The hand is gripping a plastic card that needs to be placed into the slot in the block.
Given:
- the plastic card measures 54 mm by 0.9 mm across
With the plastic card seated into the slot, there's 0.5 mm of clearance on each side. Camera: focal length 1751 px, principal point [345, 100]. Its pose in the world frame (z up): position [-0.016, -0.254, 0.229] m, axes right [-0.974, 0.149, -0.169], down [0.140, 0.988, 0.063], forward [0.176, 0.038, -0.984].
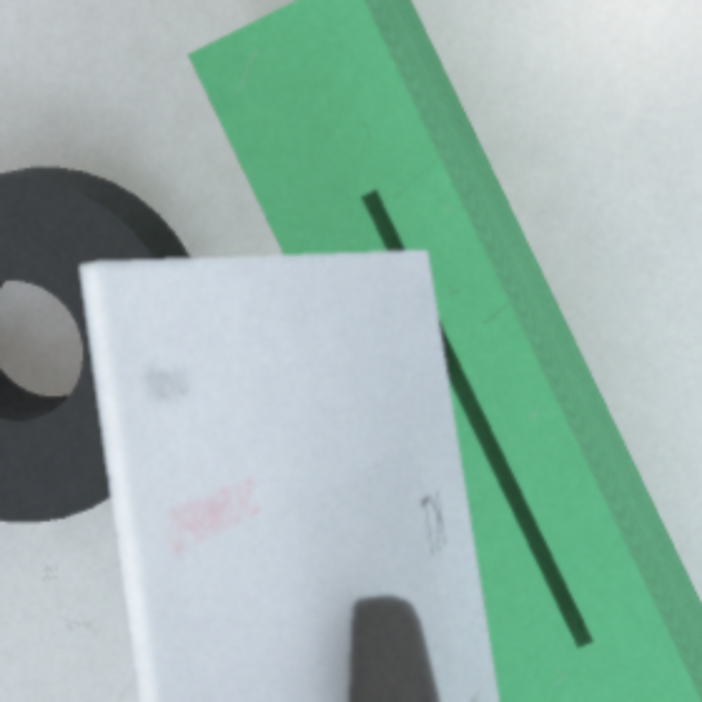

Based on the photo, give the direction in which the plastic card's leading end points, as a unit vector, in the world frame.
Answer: [-0.06, 0.15, -0.99]

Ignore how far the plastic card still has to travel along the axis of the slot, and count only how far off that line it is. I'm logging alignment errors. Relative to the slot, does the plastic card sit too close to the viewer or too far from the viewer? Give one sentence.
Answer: It sits too far from the viewer.

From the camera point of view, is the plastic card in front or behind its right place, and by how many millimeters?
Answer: Behind, 4 mm

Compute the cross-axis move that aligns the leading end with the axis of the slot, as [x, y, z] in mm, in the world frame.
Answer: [0.5, -5.1, 0.0]

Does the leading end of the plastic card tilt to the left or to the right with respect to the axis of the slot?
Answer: Right

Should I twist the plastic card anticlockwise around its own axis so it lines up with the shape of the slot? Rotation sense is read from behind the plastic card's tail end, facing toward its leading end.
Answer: Yes

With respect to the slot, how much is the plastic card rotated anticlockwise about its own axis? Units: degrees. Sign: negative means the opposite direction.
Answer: -15

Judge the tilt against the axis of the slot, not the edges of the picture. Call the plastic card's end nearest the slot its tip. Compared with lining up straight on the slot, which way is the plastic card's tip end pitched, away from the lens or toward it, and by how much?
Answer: Away from the lens, 6°

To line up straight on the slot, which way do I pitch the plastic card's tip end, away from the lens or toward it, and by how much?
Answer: Toward the lens, 6°

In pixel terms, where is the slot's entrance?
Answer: [476, 418]

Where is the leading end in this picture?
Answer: [466, 526]

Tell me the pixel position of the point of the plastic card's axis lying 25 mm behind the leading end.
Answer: [413, 574]

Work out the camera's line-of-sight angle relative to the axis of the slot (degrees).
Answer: 15 deg

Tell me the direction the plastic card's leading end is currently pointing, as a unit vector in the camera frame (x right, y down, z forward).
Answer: [0.24, 0.08, 0.97]

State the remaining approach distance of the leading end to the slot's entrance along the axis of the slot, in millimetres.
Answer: Can't tell exactly from nearly end-on: probably 20 to 41 mm. A look from the side would help.

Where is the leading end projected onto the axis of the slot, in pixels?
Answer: [454, 475]

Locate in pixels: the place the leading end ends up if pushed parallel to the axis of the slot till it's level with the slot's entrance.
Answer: [487, 463]
